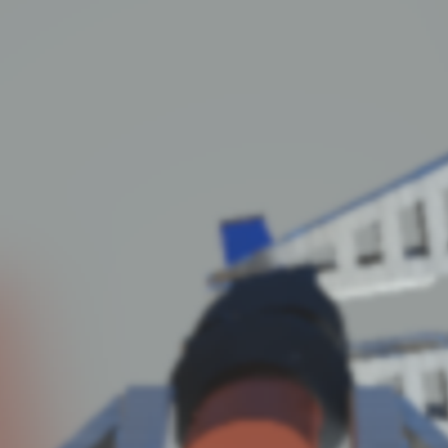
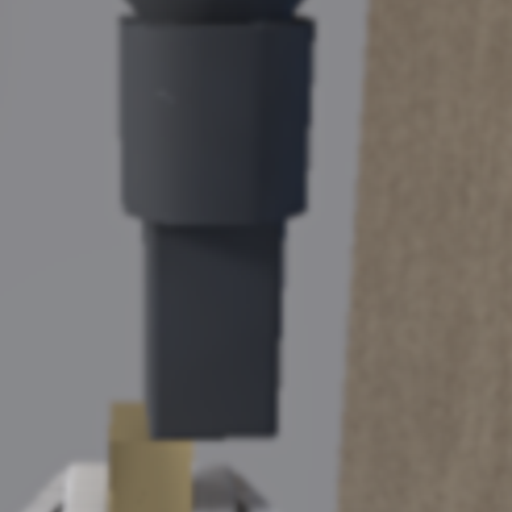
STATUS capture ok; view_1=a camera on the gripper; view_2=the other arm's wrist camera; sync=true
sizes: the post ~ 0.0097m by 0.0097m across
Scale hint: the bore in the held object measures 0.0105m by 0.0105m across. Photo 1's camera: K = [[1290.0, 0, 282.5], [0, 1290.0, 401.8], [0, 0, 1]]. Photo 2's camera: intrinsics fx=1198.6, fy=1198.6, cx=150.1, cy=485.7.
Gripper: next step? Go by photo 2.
Swing the held object's rear end 7° closer to the camera, pivoting on its leading end. Roll it 3° clockwise, as seen from its rear end. Move the held object 6.8 mm left and 2.0 mm farther from the camera. Then push it straight on.
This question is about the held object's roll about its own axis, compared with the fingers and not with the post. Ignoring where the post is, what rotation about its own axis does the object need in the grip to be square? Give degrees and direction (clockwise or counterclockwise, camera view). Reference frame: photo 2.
13° clockwise
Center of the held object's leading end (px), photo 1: (281, 311)
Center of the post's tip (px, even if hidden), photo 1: (274, 351)
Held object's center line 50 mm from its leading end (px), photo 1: (262, 396)
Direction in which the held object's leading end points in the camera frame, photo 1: [0.05, -0.28, 0.96]
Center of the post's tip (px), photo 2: (150, 421)
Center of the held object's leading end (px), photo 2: (208, 417)
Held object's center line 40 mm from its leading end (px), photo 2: (213, 50)
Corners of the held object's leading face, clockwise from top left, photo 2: (143, 396), (261, 393), (279, 439), (150, 443)
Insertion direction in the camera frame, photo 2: [0.00, 0.85, 0.53]
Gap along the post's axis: 1.7 mm
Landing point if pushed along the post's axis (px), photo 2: (208, 430)
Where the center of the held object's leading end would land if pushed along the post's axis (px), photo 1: (280, 309)
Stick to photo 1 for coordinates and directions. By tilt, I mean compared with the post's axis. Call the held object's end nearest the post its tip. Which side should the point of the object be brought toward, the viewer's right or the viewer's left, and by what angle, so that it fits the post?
The viewer's left, 6°
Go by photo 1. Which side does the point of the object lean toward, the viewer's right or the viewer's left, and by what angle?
The viewer's right, 6°
